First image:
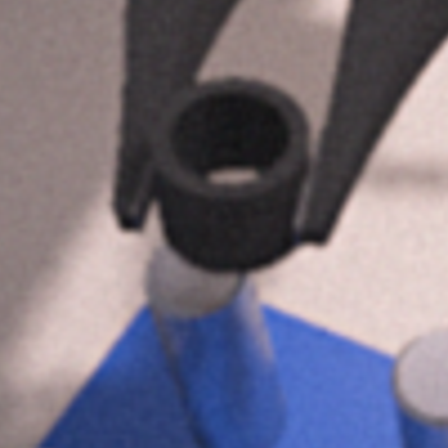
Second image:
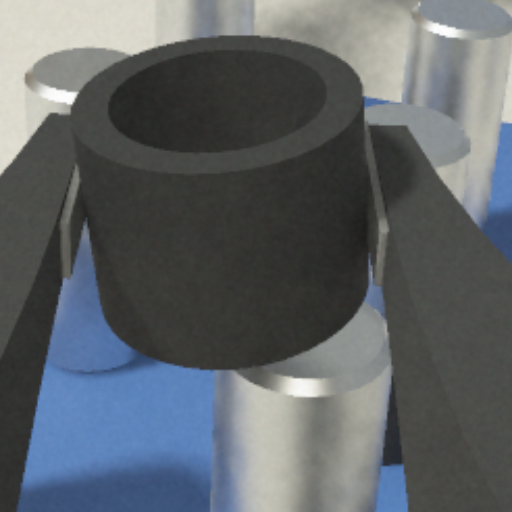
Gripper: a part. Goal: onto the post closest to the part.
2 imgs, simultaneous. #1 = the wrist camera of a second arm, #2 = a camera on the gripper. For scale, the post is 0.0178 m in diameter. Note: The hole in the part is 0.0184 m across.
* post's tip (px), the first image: (194,268)
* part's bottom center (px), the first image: (235,215)
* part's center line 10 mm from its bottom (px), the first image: (232,174)
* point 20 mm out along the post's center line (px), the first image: (171,190)
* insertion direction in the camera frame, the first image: [0.11, 0.68, 0.73]
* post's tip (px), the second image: (306,327)
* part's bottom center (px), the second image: (235,282)
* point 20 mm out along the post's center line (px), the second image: (320,149)
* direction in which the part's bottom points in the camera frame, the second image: [0.04, 0.88, 0.46]
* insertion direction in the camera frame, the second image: [-0.07, 0.90, 0.43]
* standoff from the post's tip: 8.6 mm
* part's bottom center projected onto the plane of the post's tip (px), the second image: (232,358)
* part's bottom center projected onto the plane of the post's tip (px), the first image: (244,248)
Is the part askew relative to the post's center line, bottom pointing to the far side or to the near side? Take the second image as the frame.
far side
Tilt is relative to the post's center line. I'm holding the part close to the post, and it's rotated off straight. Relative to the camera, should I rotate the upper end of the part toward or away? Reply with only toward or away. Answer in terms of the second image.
away
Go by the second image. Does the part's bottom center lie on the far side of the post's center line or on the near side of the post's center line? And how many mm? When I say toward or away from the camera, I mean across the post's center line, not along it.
5.2 mm to the near side
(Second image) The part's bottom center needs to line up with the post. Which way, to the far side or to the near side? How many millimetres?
5.2 mm to the far side
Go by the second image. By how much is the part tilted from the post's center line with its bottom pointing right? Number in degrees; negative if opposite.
6
